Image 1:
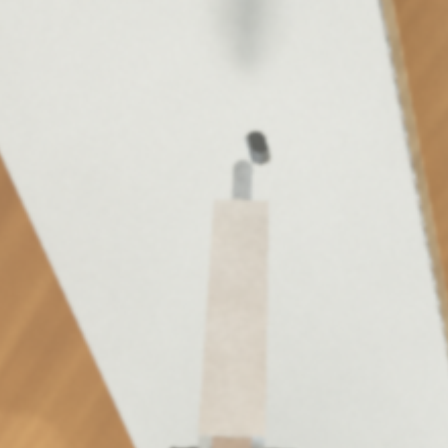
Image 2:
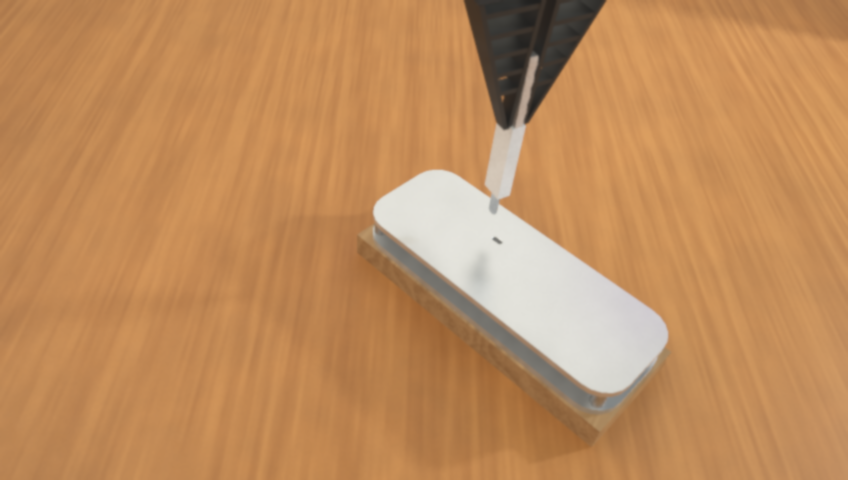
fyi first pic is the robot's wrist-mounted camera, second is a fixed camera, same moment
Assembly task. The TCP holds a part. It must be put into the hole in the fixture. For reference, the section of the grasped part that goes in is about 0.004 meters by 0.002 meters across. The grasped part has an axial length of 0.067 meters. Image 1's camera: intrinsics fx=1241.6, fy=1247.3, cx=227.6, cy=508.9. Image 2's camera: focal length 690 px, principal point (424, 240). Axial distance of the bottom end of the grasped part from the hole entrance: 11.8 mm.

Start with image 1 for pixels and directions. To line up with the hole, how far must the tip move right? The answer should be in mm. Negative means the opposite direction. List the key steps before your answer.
Tip at (242, 173), hole at (257, 148)
Gap along the axis ≈ 11.8 mm
Pushed straight in, it lands at (244, 112)
Its miss has a component of 14.0 px left
Scale that way ≈ 9.34 px/mm
Offset = 14.0 / 9.34 = 1.5 mm
So: 1.5
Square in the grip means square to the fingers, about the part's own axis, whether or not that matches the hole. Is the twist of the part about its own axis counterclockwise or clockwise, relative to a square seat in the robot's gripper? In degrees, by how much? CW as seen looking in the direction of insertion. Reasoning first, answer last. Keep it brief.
Across its tip, its midline runs from (234, 173) to (250, 173)
Square in the fingers, that would run from (234, 173) to (250, 173)
So it's rolled about 0°
So: 0°
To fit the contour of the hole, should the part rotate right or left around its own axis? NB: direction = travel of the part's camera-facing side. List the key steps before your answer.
Across its tip, its midline runs from (234, 173) to (250, 173)
Matched to the hole, that would run from (234, 175) to (250, 171)
So it's rolled about 16° right
So: left
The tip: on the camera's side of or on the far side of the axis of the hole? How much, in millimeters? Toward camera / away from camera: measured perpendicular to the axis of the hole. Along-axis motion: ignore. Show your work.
Image 1: tip at (242, 173), hole at (257, 148)
Image 2: tip at (492, 211), hole at (497, 240)
Let g be the gap along the axis, d the offset away from image 1's camera, and s the offset to the right in image 1
s ≈ -1.5 mm
In image 1 it looks 2.4 mm out along the axis: 0.51 g + 0.86 d + 0.01 s = 2.4
In image 2 it looks 9.8 mm out along the axis: 0.7 g - 0.53 d + 0.48 s = 9.8
Solving: g = 11.8 mm, d = -4.2 mm
So: 4.2 mm to the camera's side
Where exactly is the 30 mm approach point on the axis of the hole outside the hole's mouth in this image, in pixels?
(254, 323)
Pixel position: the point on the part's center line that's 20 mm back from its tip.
(237, 300)
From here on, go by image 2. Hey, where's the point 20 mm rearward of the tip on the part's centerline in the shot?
(501, 170)
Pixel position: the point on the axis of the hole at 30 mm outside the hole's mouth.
(510, 180)
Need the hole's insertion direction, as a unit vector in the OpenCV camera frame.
[-0.07, 0.68, 0.73]
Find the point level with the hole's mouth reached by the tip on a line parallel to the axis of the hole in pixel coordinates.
(487, 234)
